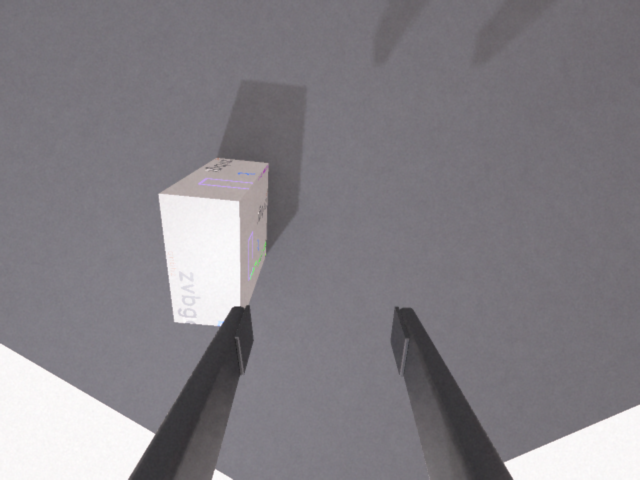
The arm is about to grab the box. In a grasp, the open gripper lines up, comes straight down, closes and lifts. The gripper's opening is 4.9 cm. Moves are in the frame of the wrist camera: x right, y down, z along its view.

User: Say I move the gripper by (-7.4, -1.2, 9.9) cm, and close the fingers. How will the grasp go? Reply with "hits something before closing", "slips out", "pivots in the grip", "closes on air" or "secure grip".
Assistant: hits something before closing

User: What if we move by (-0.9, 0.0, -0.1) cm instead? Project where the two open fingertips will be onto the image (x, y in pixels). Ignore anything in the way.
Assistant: (225, 323) and (367, 325)

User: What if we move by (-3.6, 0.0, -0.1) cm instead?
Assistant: (148, 323) and (289, 324)

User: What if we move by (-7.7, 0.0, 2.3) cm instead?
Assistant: (82, 308) and (198, 309)

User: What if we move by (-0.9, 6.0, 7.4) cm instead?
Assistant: (263, 391) and (347, 392)
